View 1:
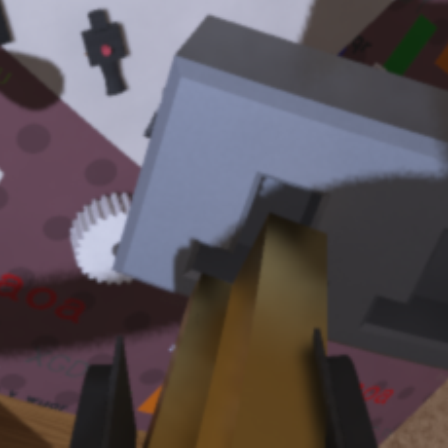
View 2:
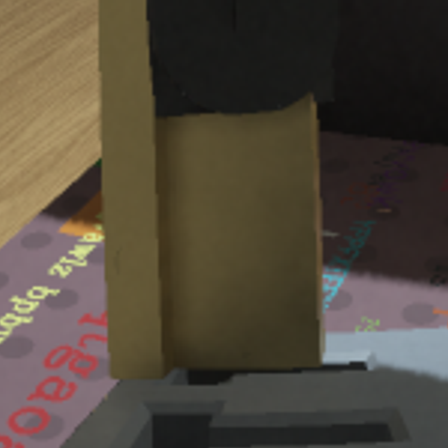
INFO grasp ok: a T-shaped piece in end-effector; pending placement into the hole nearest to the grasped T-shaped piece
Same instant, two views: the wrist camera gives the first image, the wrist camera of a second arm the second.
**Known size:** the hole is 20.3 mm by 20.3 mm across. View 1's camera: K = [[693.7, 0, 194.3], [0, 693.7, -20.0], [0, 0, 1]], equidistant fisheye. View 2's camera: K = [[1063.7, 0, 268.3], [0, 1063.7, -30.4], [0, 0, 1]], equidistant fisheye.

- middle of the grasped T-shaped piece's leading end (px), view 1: (271, 272)
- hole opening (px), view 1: (270, 243)
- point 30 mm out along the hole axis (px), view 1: (246, 369)
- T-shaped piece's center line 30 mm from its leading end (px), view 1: (254, 405)
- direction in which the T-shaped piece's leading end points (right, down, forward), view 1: [0.16, -0.17, 0.97]
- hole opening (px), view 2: (271, 363)
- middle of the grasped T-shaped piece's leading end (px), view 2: (226, 359)
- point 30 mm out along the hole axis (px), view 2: (262, 84)
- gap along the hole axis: 0.9 mm
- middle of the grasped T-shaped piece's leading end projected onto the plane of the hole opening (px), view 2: (227, 367)
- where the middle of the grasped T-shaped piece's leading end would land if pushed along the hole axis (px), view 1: (272, 269)
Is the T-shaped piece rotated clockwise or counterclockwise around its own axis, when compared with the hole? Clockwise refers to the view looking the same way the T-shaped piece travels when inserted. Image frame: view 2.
clockwise
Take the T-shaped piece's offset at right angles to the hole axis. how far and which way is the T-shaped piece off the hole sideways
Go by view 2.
4.7 mm left
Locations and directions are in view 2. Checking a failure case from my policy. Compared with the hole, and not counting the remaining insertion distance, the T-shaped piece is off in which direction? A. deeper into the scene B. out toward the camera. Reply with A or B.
B
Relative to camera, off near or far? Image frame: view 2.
Near
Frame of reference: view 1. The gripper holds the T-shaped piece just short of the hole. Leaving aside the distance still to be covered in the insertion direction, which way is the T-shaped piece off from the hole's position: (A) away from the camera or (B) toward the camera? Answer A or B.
A
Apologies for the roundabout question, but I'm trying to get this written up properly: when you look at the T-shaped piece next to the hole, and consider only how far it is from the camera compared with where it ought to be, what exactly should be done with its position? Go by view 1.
Move it closer to the camera
